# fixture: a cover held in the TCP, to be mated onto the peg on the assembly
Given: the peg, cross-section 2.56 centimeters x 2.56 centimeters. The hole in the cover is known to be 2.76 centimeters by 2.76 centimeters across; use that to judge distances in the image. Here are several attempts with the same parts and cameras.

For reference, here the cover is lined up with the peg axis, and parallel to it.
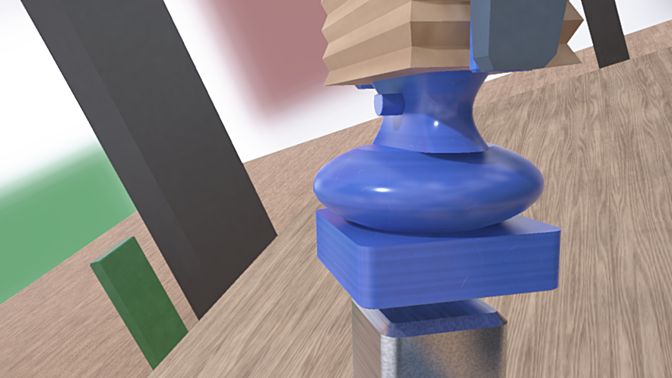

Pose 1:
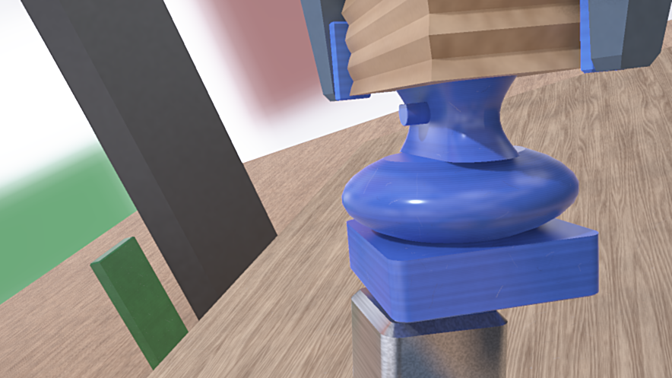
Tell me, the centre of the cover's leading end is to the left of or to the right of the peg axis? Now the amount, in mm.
6.8 mm right
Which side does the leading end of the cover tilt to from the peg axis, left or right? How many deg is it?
3 deg right
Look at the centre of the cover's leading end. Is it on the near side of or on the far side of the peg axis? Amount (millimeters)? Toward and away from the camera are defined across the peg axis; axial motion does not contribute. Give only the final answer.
0.0 mm
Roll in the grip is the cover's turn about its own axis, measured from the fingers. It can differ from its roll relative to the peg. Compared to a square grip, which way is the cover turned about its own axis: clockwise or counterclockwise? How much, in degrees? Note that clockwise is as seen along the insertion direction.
25 deg clockwise
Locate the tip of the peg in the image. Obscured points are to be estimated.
(423, 299)
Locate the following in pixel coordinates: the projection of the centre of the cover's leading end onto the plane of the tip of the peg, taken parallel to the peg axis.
(458, 300)
